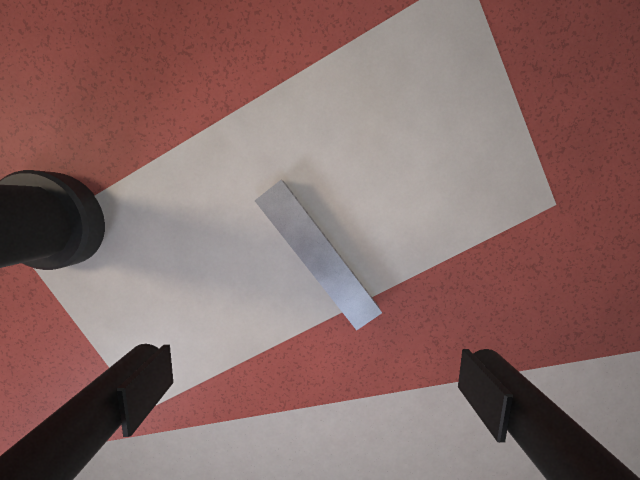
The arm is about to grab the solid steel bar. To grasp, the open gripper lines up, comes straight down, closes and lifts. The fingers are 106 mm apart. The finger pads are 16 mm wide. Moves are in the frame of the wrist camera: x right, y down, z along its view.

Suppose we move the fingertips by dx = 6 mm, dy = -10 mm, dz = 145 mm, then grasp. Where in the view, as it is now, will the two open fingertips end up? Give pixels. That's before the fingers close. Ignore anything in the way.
(269, 276) and (380, 278)

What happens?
It swings in the fingers, since they grip too far from its center of mass.
